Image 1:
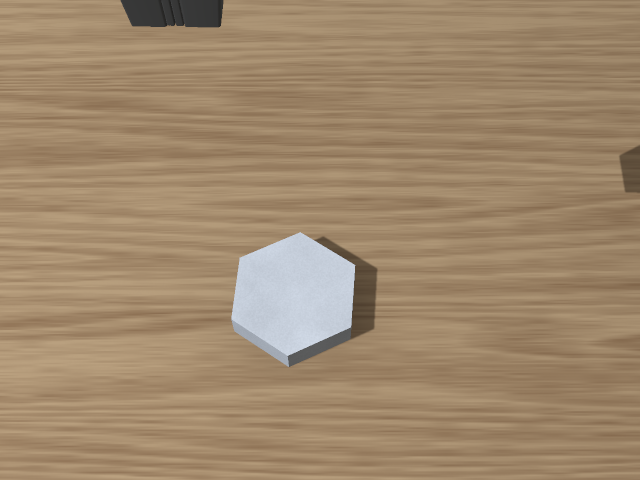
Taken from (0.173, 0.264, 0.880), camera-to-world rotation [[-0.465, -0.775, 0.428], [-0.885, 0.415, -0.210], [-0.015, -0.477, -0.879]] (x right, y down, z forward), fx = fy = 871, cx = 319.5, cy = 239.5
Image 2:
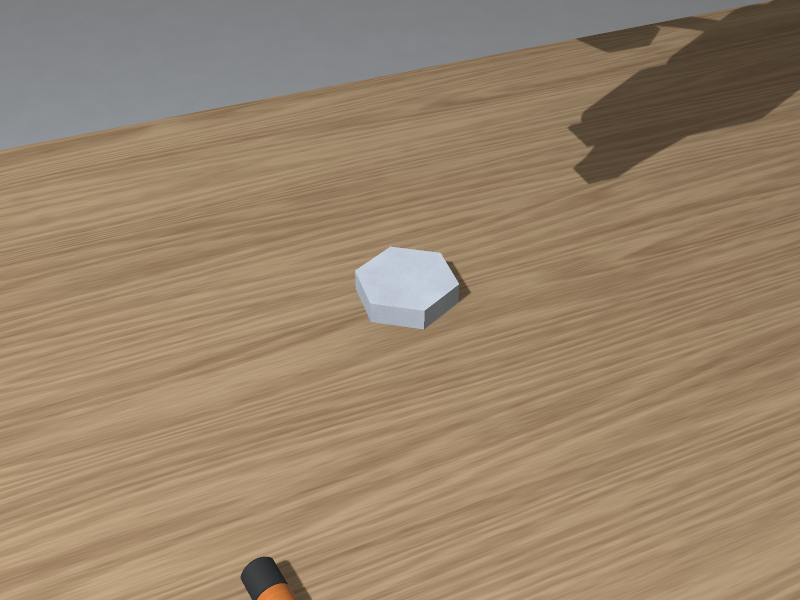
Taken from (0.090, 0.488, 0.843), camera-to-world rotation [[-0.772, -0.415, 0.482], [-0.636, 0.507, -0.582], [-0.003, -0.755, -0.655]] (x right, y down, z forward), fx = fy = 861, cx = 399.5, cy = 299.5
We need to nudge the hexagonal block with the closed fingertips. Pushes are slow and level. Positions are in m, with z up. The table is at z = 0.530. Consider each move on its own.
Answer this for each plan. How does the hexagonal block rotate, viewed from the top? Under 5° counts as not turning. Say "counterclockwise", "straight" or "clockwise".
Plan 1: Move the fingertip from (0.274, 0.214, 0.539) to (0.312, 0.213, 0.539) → clockwise
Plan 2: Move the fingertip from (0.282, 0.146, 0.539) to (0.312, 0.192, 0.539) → straight
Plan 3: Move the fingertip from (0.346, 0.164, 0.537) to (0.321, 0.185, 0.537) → clockwise
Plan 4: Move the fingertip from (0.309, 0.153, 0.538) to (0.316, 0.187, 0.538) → straight
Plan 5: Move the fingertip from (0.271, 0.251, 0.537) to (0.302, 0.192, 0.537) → counterclockwise
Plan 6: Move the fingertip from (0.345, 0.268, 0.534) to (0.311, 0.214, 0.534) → counterclockwise
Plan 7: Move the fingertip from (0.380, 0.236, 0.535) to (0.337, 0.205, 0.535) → clockwise
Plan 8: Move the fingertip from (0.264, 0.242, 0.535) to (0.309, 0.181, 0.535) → counterclockwise
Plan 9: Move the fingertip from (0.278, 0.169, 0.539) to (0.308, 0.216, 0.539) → clockwise
